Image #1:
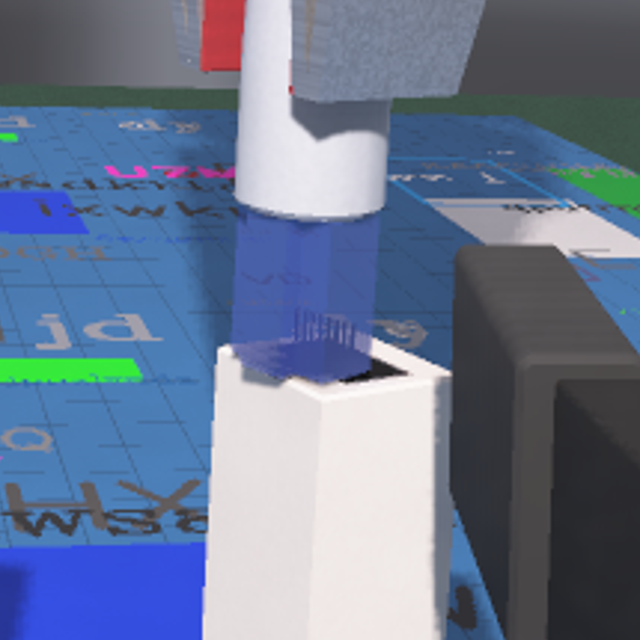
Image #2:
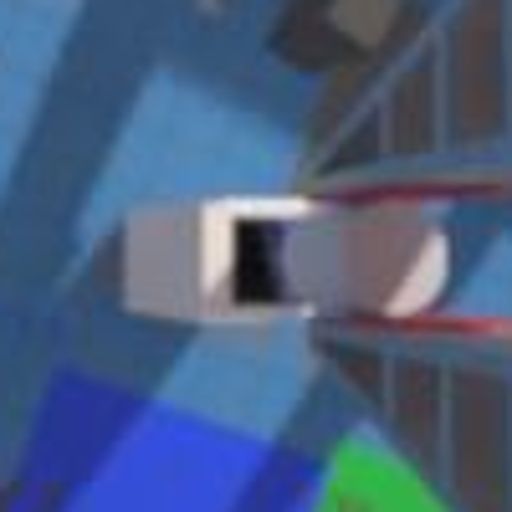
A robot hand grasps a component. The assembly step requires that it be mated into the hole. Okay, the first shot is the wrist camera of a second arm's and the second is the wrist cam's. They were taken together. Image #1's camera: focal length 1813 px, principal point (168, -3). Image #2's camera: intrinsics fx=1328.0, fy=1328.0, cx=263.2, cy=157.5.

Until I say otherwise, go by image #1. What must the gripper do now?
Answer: Roll the component 12° clockwise, as seen from its rear end. Move the component 3.6 mm right and 3.3 mm to the far side. Then slide it straight in.
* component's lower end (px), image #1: (299, 363)
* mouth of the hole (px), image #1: (338, 360)
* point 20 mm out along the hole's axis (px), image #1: (350, 153)
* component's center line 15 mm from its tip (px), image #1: (308, 205)
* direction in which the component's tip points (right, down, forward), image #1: [-0.05, 0.99, 0.10]
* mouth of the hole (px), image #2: (257, 260)
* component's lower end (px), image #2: (291, 257)
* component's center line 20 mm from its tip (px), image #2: (344, 257)
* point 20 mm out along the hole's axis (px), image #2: (306, 260)
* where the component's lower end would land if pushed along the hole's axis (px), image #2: (290, 257)
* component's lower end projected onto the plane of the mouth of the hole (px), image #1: (299, 367)
